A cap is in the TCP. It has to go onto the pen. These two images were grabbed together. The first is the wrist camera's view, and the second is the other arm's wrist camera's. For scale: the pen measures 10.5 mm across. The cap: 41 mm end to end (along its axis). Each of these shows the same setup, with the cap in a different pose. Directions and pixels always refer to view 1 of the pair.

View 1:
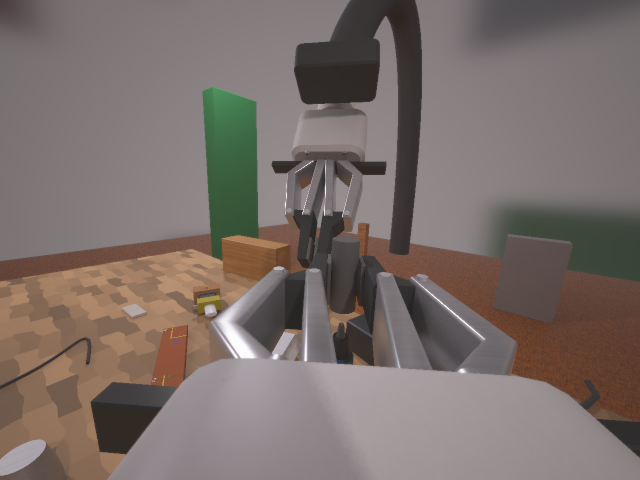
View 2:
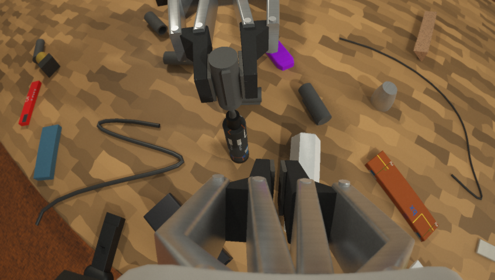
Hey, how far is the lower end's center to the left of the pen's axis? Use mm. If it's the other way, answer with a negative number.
0
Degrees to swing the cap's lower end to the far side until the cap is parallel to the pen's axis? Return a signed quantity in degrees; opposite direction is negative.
0
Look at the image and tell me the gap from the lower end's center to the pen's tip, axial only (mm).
10

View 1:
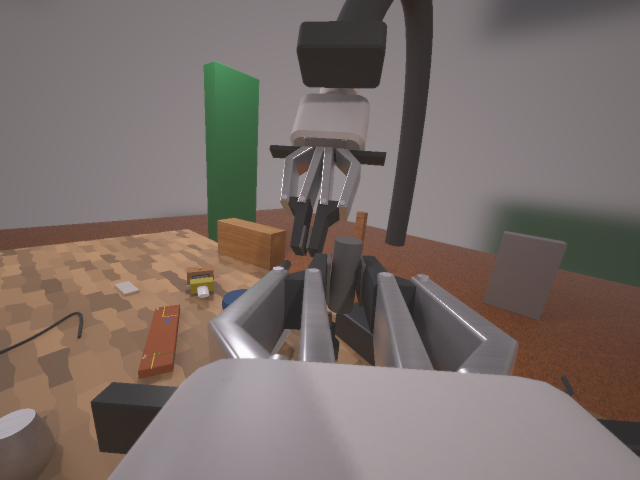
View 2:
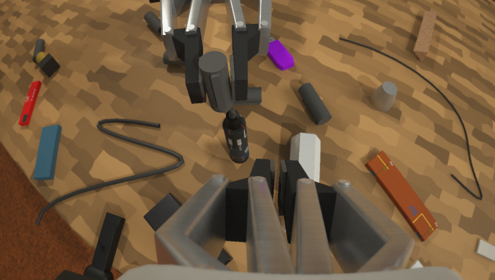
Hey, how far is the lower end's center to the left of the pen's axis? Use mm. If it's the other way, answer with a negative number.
-6
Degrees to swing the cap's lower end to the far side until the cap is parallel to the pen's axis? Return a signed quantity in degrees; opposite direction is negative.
0
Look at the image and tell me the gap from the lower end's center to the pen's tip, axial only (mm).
6

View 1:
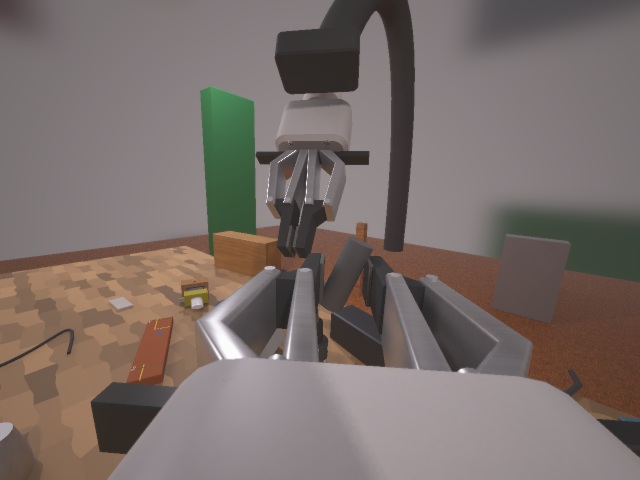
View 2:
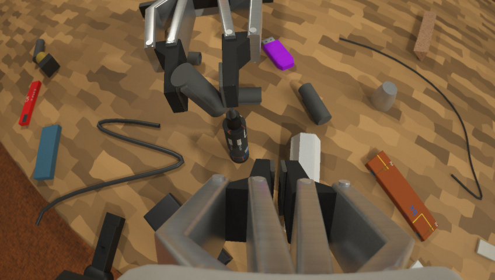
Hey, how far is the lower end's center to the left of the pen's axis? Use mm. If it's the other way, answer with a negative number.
-8
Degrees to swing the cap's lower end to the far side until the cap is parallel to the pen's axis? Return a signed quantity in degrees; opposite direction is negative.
0
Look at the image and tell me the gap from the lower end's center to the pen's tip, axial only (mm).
3

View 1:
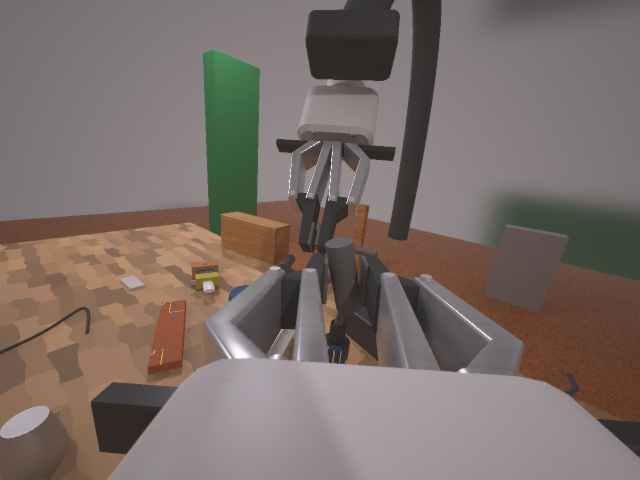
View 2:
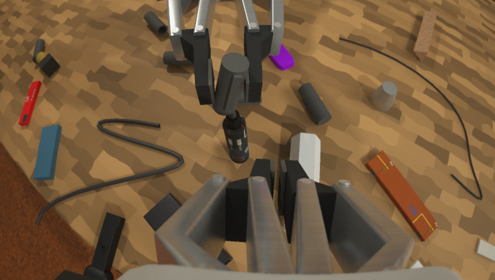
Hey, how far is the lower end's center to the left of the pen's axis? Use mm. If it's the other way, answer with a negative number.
-5
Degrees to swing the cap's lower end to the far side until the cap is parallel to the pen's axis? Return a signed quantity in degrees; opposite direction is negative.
-5
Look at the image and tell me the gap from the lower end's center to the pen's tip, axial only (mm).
4

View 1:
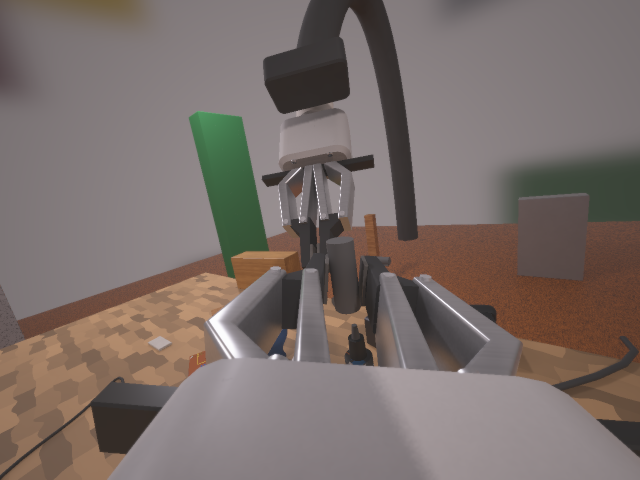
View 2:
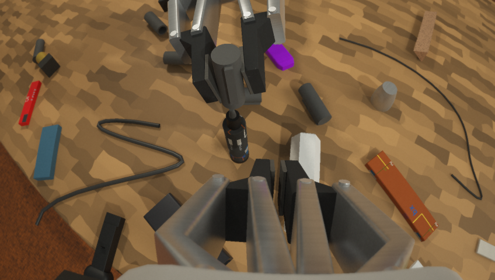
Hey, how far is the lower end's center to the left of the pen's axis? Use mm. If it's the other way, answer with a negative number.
+2
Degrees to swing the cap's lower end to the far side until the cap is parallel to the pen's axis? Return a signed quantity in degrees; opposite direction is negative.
-2
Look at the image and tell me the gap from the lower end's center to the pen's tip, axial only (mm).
12

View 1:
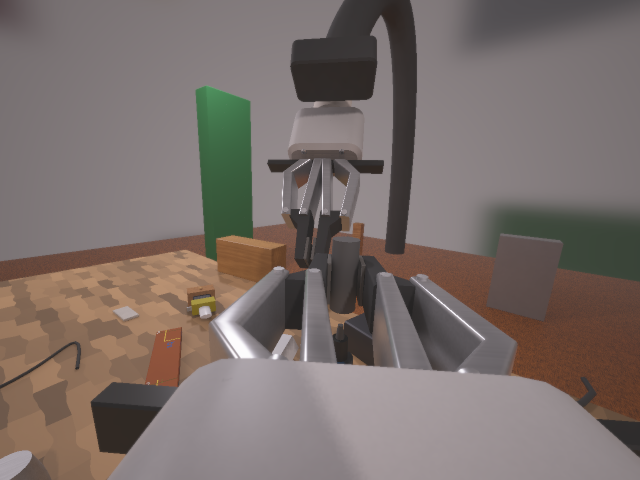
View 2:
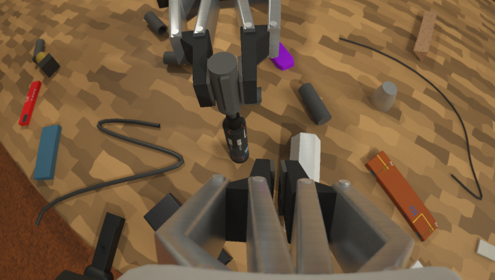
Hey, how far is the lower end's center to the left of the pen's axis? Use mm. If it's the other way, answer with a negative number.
0
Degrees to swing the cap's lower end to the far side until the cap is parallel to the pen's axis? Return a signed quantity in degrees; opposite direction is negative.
0
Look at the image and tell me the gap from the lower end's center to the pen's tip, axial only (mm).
9
